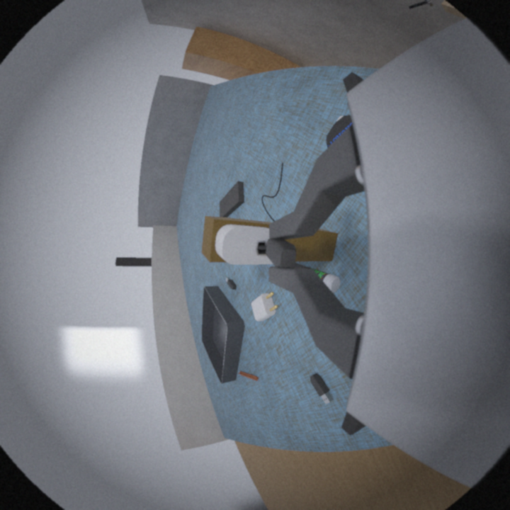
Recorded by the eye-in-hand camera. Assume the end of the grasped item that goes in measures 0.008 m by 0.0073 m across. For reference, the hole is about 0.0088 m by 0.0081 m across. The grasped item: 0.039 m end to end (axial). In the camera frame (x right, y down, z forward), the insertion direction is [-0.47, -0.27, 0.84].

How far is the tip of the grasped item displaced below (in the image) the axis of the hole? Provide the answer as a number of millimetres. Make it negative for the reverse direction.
-4.2
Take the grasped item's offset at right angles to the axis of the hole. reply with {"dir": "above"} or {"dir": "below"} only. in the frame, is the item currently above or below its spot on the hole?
{"dir": "above"}
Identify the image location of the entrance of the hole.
(263, 248)
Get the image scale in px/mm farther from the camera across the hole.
1.3
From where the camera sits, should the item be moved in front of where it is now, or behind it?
in front
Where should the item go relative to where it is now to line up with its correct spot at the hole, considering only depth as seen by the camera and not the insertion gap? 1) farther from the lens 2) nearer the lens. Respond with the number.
2
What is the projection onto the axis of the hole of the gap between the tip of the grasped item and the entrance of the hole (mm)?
3.2
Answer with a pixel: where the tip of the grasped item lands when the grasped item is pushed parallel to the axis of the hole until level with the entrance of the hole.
(268, 243)
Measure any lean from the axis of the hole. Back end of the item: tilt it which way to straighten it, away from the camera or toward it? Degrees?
Away from the camera, 20.9°
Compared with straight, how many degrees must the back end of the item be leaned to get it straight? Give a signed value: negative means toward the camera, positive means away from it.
+20.9°
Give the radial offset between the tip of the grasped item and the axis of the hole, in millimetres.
4.8
